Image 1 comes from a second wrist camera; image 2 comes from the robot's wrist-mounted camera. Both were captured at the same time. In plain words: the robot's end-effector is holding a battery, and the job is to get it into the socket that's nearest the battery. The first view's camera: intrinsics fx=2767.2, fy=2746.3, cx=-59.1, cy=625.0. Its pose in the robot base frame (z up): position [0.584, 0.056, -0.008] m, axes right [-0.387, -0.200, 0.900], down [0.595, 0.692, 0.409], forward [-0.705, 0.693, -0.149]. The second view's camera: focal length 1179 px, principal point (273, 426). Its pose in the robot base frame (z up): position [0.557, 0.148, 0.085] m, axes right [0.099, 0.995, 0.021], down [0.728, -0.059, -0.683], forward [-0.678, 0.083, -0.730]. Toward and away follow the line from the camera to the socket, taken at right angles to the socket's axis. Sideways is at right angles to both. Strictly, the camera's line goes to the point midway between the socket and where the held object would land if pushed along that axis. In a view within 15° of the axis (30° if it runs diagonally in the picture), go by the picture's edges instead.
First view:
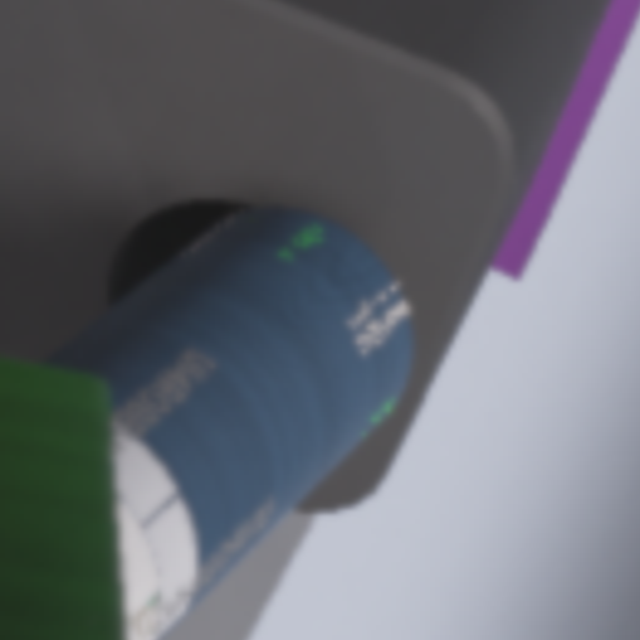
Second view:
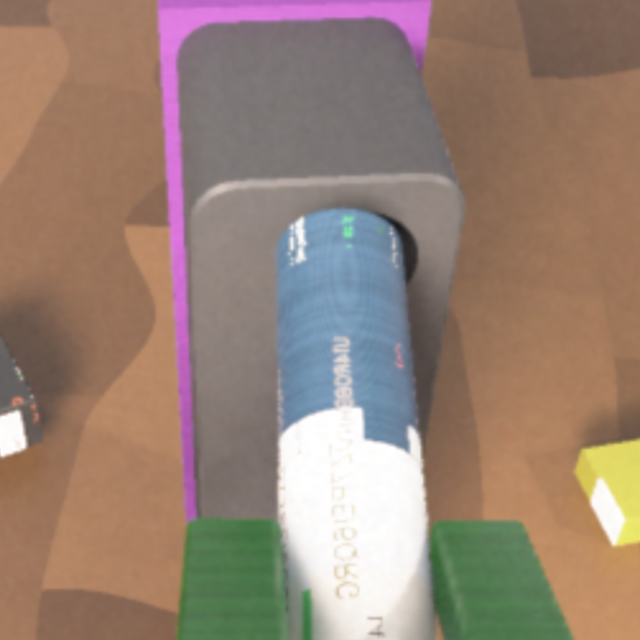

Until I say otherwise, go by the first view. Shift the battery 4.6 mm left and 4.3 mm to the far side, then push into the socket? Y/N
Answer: No. Tilt the battery's tail end 10° right and 3° to the far side, pivoting on its tip. Then make that move, and guide it straight in.

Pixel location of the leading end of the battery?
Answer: (294, 325)

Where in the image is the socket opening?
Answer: (229, 312)

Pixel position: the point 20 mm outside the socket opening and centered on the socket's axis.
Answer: (137, 462)

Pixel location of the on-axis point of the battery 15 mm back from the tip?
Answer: (201, 409)

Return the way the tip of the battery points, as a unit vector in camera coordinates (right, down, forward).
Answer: [0.51, -0.46, 0.73]

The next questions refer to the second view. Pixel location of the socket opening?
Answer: (356, 263)

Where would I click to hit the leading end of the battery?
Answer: (338, 250)

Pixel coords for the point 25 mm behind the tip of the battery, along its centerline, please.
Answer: (345, 390)

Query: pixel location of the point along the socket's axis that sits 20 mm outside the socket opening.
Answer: (377, 354)

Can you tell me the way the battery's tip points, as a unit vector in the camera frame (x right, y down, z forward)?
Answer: [-0.01, -0.83, 0.55]

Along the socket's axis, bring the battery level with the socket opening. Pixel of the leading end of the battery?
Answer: (335, 237)

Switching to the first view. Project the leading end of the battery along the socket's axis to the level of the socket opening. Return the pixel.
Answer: (307, 303)
